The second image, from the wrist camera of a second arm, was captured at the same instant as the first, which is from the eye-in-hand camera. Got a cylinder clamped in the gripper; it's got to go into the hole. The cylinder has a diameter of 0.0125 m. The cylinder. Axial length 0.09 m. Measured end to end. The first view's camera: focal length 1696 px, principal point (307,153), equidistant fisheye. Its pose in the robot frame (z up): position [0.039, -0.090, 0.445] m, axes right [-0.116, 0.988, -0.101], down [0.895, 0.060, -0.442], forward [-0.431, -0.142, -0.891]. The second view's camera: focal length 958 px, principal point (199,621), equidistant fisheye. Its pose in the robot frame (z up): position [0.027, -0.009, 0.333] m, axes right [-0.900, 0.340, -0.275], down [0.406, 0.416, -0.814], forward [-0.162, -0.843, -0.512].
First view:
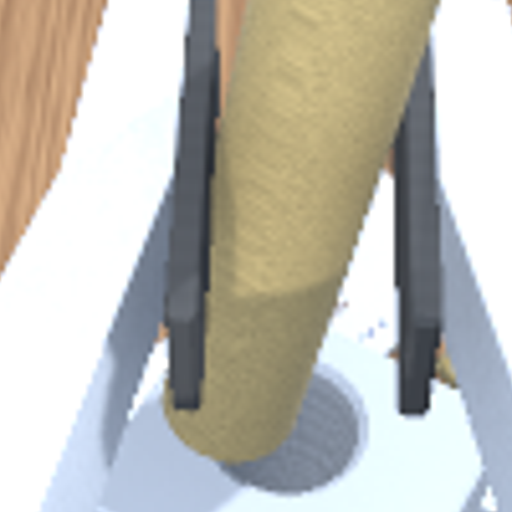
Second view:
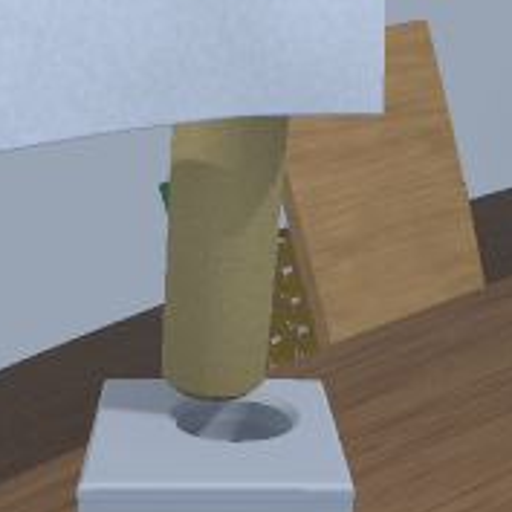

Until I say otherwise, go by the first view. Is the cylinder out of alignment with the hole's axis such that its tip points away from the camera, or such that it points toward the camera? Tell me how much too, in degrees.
toward, 1°
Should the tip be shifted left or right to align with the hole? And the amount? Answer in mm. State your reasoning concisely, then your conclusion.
Tip at (228,409), hole at (285,423)
Gap along the axis ≈ 2.3 mm
Pushed straight in, it lands at (227,421)
Its miss has a component of 58.5 px left
Scale that way ≈ 10.74 px/mm
Offset = 58.5 / 10.74 = 5.4 mm
Final answer: right, 5.4 mm
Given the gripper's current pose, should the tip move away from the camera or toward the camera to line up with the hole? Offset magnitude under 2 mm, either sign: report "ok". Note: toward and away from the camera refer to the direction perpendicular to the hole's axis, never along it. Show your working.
The first view: tip at (228,409), hole at (285,423)
The second view: tip at (212,382), hole at (234,415)
Let g be the gap along the axis, d the offset away from the first view's camera, and s the offset to the right in the first view
s ≈ -5.4 mm
In the first view it looks 0.7 mm out along the axis: 0.5 g + 0.86 d + 0.03 s = 0.7
In the second view it looks 3.9 mm out along the axis: 0.92 g + 0.17 d - 0.35 s = 3.9
Solving: g = 2.2 mm, d = -0.3 mm
Final answer: ok
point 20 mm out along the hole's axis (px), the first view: (300,304)
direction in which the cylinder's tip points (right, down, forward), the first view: [-0.18, 0.62, 0.76]
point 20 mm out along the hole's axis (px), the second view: (236,251)
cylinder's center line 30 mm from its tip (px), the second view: (228,143)
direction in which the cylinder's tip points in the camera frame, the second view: [-0.05, 0.76, 0.65]
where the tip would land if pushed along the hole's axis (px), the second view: (212,400)
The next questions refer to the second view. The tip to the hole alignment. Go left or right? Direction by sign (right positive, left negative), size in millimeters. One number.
2.7
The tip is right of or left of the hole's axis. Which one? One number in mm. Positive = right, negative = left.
-2.7
